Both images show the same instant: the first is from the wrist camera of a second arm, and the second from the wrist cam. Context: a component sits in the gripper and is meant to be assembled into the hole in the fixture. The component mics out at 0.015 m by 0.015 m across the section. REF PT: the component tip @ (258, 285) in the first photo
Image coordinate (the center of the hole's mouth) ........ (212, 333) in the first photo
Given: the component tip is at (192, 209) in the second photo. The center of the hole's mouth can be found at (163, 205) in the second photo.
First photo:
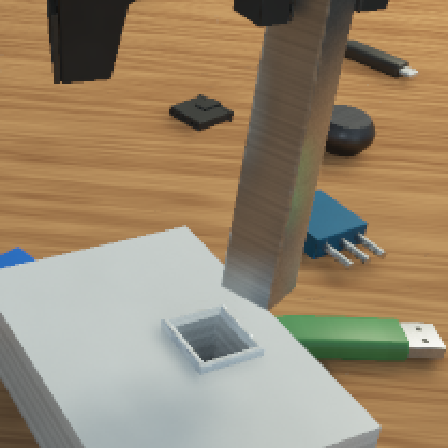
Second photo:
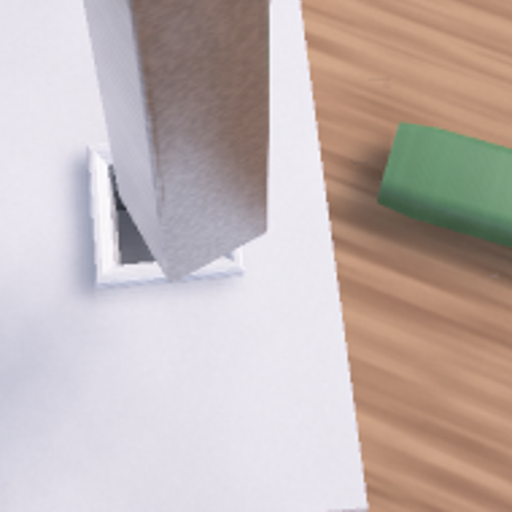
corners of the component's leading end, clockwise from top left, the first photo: (219, 285), (248, 261), (296, 286), (268, 311)
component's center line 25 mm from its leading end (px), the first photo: (273, 207)
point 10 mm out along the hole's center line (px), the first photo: (217, 305)
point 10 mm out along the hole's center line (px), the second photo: (159, 178)
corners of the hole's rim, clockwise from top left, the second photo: (106, 160), (211, 151), (221, 251), (113, 261)
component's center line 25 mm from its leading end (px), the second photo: (185, 130)
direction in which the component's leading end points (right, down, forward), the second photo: [0.04, 0.52, 0.85]
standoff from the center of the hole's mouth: 0.0233 m
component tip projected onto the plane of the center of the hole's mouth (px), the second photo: (198, 270)
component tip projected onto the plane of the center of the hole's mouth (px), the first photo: (245, 352)
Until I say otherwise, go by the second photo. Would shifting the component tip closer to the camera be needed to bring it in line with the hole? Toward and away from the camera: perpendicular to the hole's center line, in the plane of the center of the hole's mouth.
no
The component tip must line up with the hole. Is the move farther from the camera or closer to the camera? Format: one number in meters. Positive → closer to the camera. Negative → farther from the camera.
-0.0103
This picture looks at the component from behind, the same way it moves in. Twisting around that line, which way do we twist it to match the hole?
Clockwise.
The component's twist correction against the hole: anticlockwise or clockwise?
The twist correction is clockwise.
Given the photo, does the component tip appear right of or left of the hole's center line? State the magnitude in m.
0.0040 m right
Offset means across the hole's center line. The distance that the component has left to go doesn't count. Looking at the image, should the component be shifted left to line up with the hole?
Yes
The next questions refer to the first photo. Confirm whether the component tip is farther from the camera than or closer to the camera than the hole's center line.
closer
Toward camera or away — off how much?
4.9 mm toward the camera.
